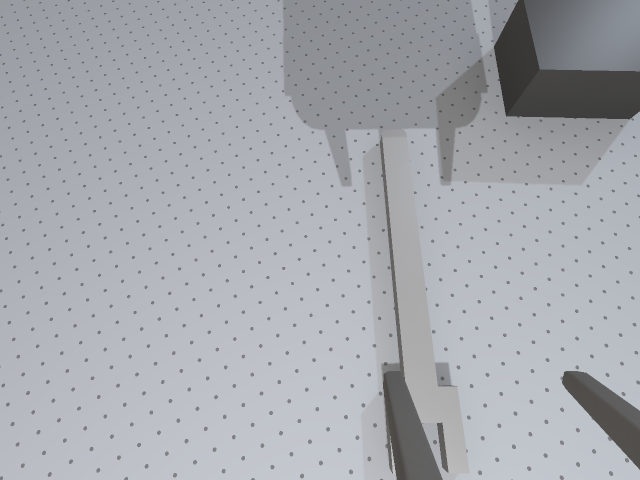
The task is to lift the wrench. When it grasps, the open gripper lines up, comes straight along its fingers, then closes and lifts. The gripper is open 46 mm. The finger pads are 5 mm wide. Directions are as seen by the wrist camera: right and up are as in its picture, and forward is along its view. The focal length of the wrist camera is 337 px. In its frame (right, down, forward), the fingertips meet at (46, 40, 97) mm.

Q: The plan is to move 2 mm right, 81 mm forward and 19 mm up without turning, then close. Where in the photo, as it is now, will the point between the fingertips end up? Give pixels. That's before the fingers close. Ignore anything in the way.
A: (411, 279)

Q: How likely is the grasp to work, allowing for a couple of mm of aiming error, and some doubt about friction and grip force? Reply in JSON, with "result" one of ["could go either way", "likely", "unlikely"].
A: {"result": "could go either way"}
